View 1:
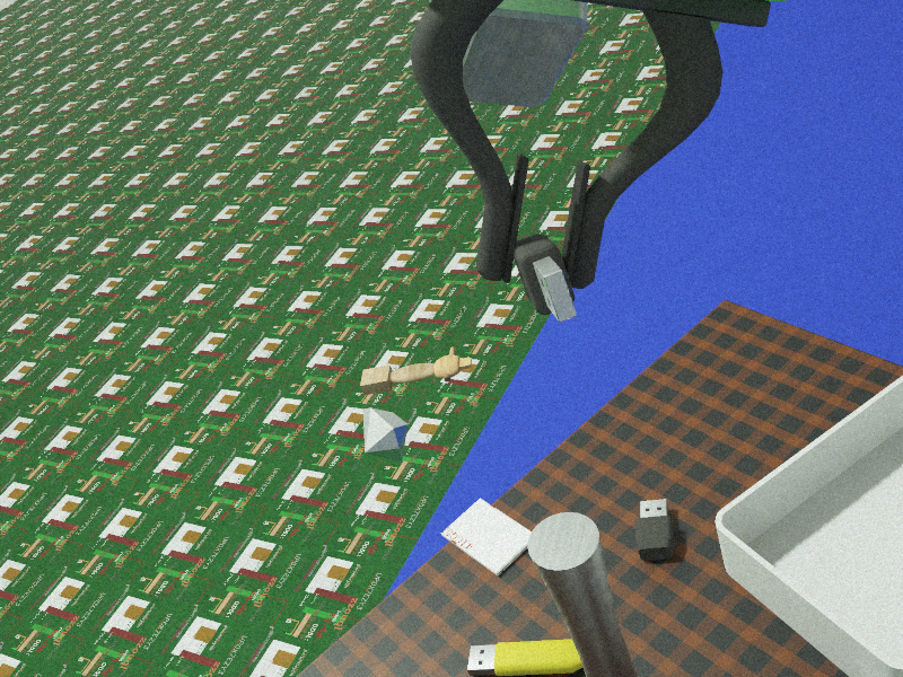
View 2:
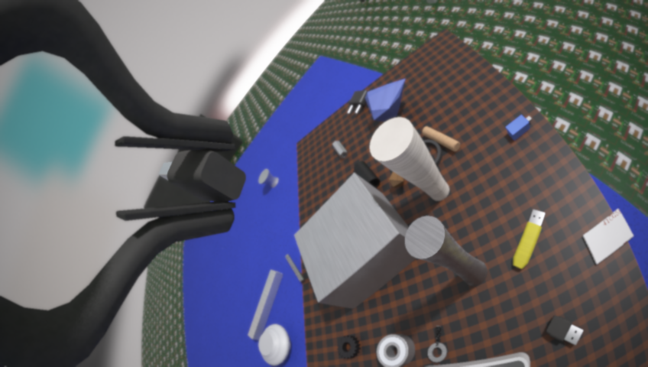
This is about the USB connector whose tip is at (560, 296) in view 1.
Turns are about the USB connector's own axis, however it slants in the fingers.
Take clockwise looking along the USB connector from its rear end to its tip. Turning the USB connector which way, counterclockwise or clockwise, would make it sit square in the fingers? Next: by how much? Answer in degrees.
27.9 degrees counterclockwise
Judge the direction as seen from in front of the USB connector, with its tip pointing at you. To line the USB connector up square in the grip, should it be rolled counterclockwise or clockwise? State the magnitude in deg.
27.9 degrees clockwise
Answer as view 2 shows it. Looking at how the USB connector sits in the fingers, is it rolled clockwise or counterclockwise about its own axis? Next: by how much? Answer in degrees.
27.9 degrees clockwise
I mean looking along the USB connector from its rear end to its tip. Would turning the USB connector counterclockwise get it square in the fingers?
yes
